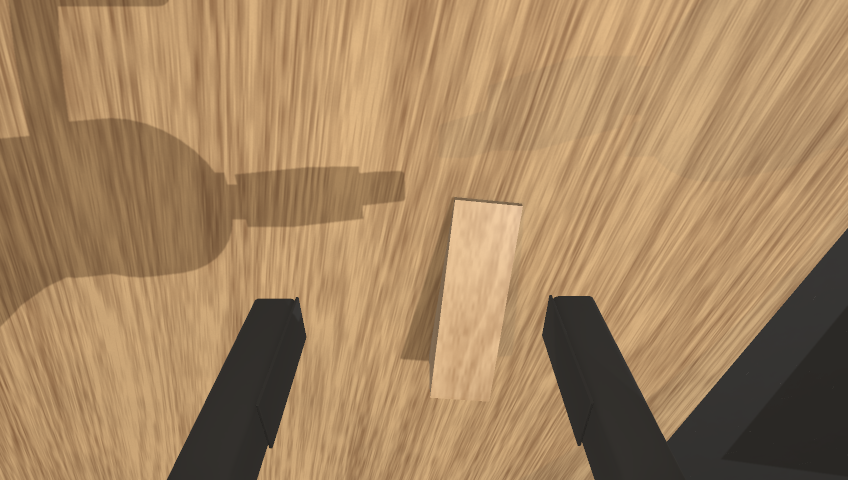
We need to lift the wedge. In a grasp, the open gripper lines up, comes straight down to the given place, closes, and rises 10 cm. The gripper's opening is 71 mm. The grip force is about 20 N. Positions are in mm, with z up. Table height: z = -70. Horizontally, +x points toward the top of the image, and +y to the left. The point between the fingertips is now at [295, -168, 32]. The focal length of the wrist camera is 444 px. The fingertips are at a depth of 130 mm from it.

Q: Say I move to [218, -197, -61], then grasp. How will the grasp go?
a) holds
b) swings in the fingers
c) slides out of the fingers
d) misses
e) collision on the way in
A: a

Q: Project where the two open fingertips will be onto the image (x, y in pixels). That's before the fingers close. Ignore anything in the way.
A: [411, 308] and [537, 307]

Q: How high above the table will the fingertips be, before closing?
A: 9 mm
